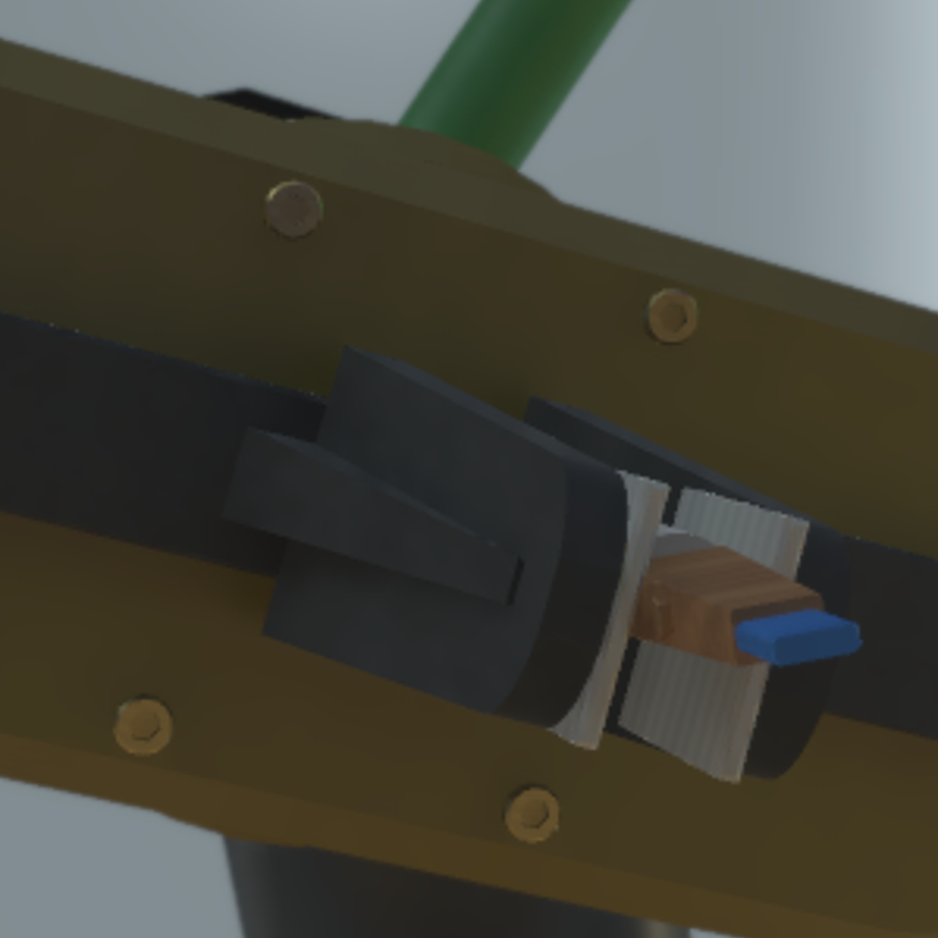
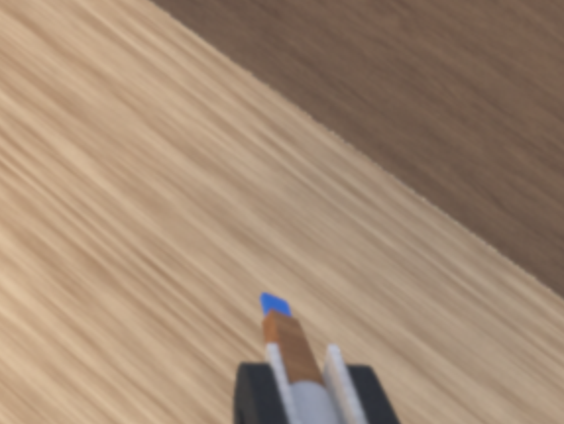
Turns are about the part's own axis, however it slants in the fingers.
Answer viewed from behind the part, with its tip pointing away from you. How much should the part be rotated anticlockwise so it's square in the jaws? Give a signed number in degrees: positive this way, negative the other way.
23.6
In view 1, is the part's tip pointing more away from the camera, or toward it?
Toward
